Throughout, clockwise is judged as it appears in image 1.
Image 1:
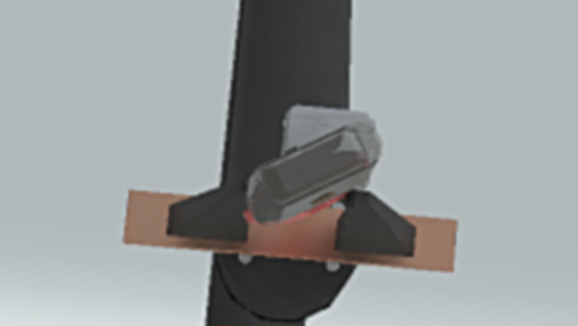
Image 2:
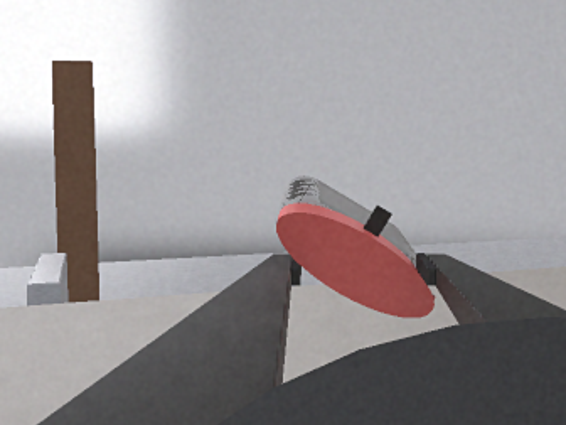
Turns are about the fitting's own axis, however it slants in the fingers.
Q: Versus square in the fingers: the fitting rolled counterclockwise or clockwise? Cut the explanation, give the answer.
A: Counterclockwise

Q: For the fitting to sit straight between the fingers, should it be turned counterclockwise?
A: No
